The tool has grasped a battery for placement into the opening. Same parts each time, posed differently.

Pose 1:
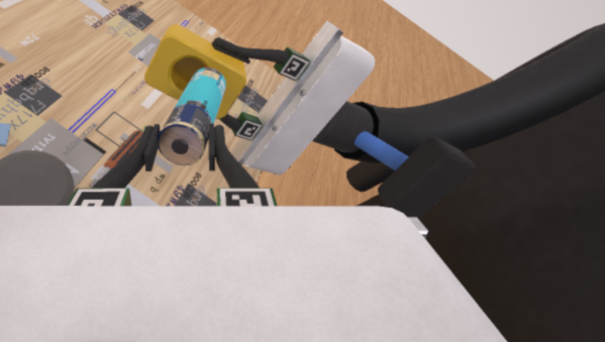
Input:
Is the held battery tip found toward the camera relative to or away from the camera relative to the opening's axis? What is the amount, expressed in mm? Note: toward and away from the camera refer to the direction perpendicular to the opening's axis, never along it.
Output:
Away, 0.6 mm

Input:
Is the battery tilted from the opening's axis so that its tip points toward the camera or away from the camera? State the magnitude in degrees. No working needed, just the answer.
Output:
Toward, 1°
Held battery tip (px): (208, 84)
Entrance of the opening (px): (189, 76)
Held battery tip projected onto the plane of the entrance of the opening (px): (208, 81)

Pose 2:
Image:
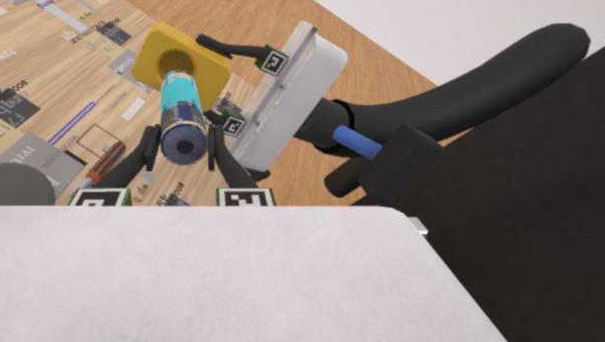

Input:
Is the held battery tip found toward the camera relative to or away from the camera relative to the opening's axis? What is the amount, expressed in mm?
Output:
Away, 5.9 mm

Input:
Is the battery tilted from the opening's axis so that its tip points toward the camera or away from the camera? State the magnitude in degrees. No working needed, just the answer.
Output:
Toward, 1°
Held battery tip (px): (178, 86)
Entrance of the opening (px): (175, 70)
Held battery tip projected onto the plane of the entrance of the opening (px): (179, 79)

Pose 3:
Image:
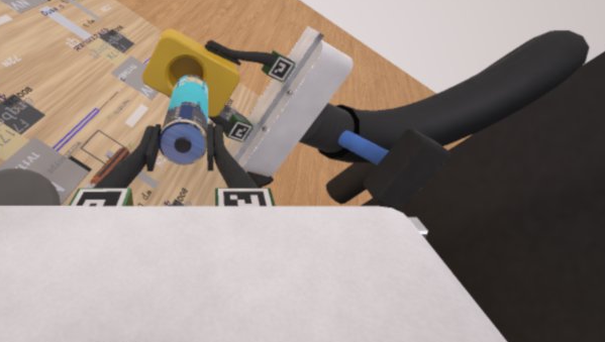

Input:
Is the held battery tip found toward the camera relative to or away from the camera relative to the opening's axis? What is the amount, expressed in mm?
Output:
Away, 5.5 mm

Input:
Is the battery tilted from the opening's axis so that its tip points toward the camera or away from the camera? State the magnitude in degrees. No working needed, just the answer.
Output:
0°
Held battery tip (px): (191, 91)
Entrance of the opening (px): (185, 75)
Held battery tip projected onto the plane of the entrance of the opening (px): (191, 84)

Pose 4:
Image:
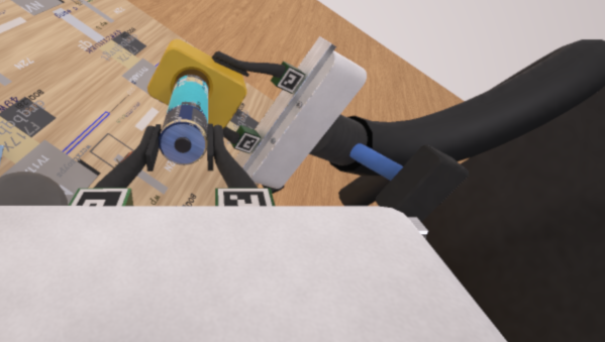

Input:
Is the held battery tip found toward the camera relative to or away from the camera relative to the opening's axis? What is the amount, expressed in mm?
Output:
0.0 mm

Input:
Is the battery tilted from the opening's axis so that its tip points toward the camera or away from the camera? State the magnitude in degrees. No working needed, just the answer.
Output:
0°
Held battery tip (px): (191, 91)
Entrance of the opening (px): (191, 87)
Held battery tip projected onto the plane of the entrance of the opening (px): (191, 87)

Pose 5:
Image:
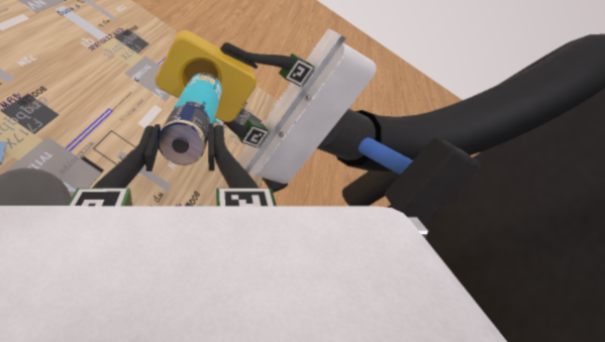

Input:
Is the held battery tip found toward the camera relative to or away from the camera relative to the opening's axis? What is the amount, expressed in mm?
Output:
Away, 4.3 mm

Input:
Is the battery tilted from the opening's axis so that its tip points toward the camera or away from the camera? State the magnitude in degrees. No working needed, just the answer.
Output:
Toward, 2°
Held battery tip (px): (204, 89)
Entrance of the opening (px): (200, 78)
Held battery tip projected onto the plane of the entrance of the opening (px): (204, 85)
